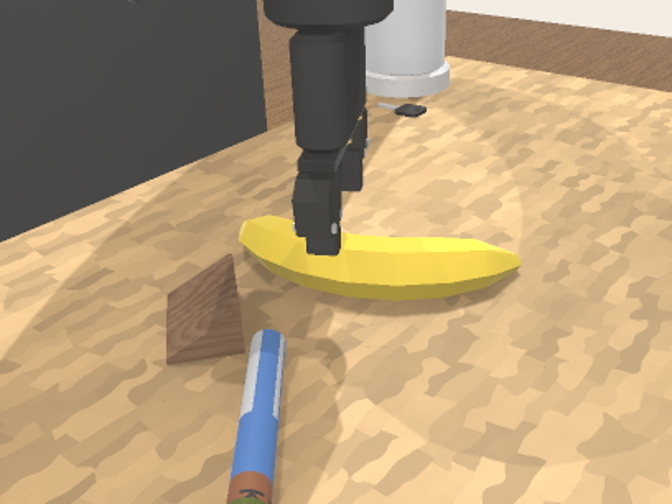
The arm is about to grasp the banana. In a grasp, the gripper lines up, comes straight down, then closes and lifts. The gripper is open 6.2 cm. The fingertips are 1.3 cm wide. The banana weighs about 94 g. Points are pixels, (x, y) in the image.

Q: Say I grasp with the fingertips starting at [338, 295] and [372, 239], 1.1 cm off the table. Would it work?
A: Yes
